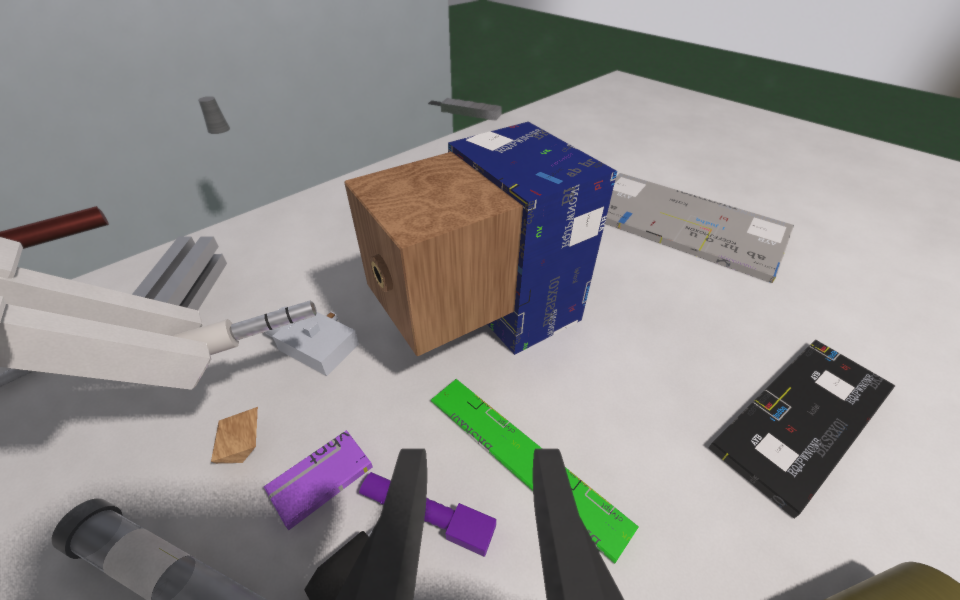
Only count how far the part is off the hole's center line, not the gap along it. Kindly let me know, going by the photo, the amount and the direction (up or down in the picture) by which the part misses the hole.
Down, 3 mm
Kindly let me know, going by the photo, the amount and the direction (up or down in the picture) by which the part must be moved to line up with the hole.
Up, 3 mm
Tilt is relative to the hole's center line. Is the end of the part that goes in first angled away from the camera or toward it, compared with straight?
toward
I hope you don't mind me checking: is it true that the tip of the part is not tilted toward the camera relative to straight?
No
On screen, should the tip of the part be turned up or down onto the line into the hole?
up
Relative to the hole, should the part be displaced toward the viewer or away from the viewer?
Toward the viewer
